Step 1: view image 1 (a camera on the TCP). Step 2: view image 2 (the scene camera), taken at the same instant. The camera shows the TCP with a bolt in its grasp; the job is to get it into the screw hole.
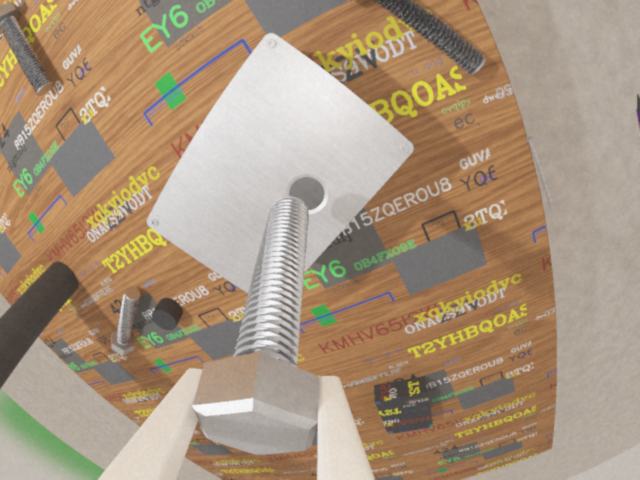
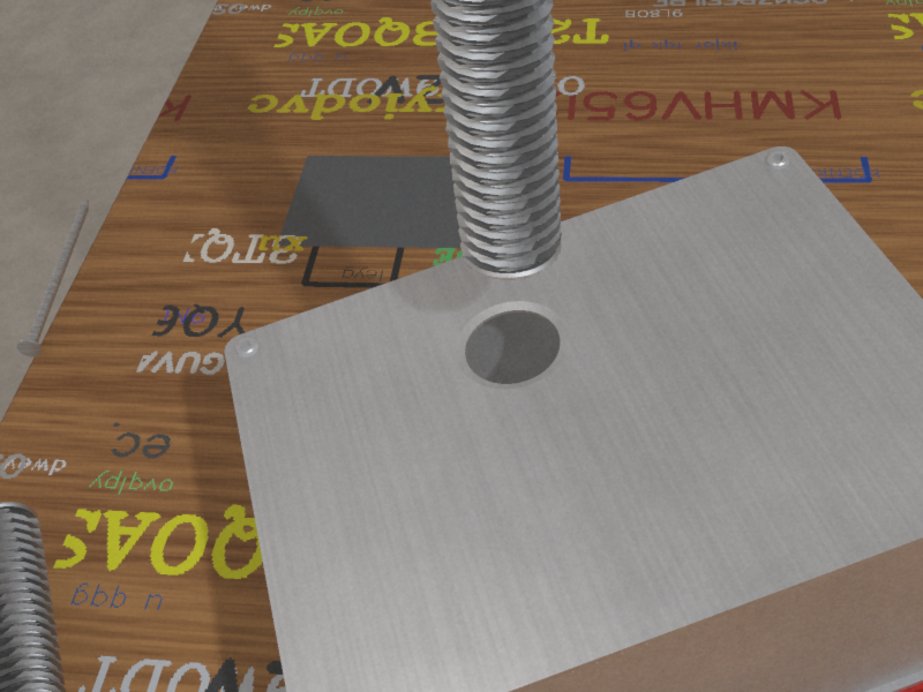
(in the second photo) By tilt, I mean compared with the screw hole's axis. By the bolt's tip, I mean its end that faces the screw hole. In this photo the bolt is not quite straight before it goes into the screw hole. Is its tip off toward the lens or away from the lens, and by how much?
Toward the lens, 6°
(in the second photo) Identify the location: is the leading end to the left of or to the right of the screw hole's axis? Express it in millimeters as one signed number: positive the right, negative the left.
4.4
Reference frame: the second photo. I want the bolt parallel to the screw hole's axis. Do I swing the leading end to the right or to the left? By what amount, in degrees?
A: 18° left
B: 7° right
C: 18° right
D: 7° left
B
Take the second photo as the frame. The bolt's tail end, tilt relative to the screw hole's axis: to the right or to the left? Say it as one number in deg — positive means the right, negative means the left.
7
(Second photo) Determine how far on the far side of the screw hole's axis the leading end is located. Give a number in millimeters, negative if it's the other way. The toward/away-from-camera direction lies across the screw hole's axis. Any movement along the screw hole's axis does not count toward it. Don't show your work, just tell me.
-6.1
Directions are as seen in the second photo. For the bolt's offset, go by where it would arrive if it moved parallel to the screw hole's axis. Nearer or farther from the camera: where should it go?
farther
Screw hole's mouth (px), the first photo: [306, 194]
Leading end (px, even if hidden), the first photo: [289, 212]
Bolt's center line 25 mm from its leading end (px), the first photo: [284, 241]
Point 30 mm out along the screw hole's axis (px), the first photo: [304, 213]
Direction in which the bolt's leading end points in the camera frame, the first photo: [0.02, -0.57, 0.82]
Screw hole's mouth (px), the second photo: [511, 343]
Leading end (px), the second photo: [511, 250]
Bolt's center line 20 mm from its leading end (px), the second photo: [504, 163]
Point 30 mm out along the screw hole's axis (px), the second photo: [487, 247]
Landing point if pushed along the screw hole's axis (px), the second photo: [536, 359]
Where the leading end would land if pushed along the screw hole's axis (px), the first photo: [294, 192]
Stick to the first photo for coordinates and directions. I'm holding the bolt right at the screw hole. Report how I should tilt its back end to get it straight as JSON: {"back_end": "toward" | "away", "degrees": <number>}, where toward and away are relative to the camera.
{"back_end": "toward", "degrees": 9}
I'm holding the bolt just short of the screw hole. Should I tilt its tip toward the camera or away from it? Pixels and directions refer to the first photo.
Away from the camera.
